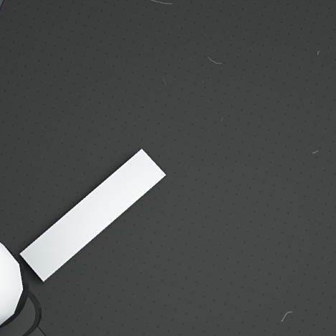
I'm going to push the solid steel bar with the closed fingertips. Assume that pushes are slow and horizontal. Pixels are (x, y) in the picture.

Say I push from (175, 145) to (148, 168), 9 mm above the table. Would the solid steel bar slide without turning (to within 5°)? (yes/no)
yes
